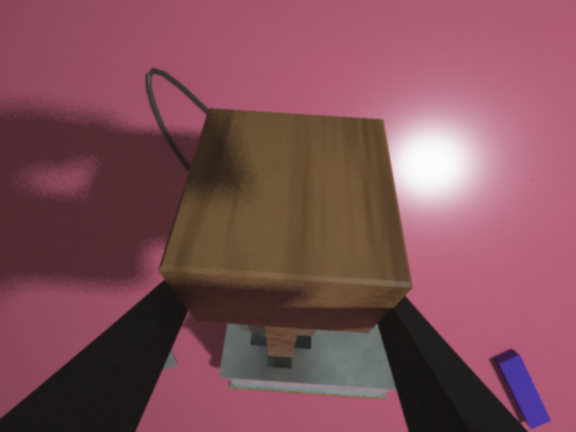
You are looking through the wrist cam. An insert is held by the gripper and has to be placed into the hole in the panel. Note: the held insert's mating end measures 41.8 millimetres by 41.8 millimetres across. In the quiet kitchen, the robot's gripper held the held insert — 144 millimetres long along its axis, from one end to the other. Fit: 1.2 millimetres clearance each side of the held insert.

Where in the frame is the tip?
(282, 322)
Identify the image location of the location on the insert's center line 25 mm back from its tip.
(283, 310)
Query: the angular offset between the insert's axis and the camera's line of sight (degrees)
15.2
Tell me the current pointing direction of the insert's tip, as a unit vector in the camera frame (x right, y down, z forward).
[-0.03, 0.56, 0.83]
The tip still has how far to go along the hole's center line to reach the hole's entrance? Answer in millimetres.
Hard to tell from nearly end-on: probably 19 to 44 mm. A side view would settle it.
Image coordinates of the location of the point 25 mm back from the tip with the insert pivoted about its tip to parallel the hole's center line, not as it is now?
(283, 310)
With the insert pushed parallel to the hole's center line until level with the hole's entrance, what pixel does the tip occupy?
(281, 333)
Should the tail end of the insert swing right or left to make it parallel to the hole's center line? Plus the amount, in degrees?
0.0°
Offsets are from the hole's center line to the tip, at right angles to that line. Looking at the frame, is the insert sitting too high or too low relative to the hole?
Too high
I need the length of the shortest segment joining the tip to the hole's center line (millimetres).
1.3
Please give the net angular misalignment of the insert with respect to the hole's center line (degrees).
0.0
